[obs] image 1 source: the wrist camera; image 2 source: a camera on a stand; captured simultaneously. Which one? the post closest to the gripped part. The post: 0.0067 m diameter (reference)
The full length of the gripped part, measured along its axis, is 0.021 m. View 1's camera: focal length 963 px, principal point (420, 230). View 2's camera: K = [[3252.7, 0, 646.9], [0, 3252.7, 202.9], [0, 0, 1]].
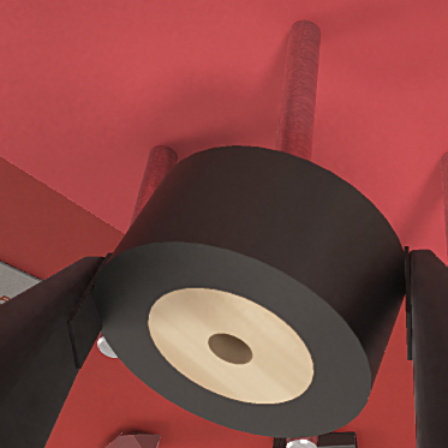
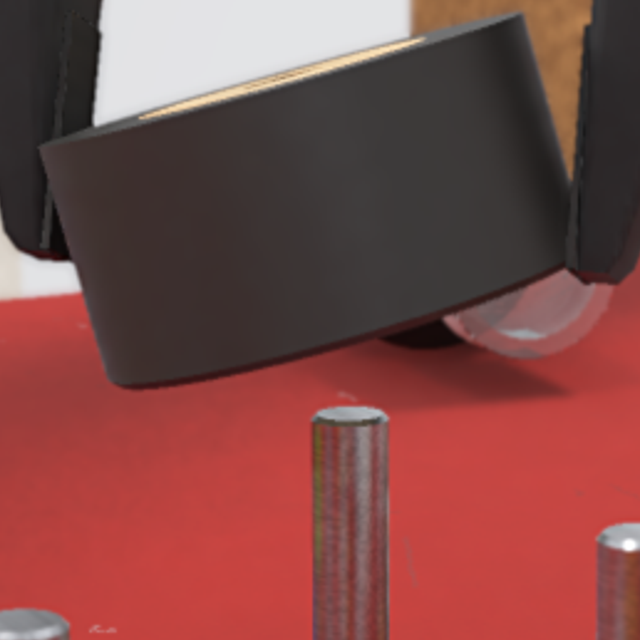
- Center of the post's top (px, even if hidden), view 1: (286, 219)
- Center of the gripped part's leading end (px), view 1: (281, 247)
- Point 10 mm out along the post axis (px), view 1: (282, 261)
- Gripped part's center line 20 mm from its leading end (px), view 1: (233, 341)
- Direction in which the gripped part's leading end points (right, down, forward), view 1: [0.24, -0.67, 0.70]
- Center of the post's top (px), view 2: (349, 413)
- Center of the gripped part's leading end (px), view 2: (351, 317)
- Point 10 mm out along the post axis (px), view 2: (349, 298)
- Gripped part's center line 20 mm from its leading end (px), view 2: (287, 93)
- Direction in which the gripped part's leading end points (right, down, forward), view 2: [0.26, 0.96, 0.10]
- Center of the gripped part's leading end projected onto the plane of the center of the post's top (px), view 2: (351, 410)
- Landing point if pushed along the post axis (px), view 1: (284, 213)

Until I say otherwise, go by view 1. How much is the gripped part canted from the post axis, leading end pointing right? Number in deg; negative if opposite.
15.7

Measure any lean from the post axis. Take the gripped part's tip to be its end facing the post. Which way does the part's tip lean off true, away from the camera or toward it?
Toward

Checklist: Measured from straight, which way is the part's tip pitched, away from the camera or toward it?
The tip is pitched 3.3° toward the camera.

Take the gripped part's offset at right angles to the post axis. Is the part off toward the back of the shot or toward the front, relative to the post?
Toward the front

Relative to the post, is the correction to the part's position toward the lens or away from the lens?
Away from the lens

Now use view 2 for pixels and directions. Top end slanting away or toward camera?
away

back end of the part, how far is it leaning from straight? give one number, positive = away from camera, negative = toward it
+4.0°
